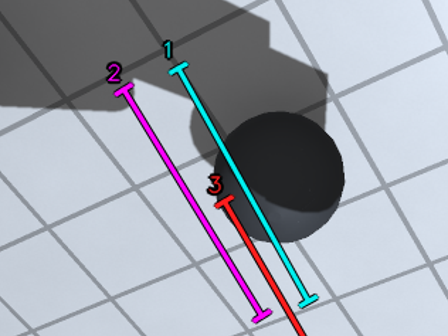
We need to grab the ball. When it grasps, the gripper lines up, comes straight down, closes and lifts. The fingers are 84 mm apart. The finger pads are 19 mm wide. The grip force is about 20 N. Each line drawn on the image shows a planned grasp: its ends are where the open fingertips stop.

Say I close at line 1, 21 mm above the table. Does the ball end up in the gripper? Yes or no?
Yes
